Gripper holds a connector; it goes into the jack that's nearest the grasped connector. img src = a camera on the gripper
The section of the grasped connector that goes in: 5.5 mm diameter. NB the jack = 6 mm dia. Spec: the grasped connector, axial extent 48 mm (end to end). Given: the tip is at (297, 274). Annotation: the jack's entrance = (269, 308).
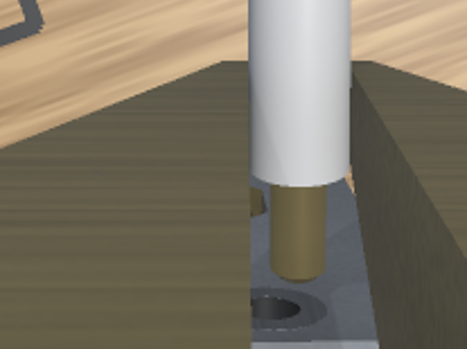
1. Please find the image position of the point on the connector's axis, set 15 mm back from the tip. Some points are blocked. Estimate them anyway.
(298, 126)
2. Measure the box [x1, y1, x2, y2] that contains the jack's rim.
[237, 297, 300, 320]
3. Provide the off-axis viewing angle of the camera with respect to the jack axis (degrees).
69.8
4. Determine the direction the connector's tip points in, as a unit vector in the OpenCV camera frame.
[0.00, 0.99, 0.13]
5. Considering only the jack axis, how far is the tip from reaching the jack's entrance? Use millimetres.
2.0 mm
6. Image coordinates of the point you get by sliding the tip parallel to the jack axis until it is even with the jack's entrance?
(297, 294)
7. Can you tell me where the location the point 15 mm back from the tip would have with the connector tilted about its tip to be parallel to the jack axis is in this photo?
(301, 120)
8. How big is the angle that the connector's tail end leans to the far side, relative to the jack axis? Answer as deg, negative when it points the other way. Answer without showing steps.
-8.1
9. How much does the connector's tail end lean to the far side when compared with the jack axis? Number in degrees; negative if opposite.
-8.1
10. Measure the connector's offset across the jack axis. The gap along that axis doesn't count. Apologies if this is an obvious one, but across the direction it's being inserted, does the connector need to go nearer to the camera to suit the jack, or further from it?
nearer
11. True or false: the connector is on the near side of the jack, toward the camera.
False
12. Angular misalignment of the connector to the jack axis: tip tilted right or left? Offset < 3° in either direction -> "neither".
neither
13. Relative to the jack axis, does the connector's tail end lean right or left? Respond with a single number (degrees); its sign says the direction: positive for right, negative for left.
-1.0
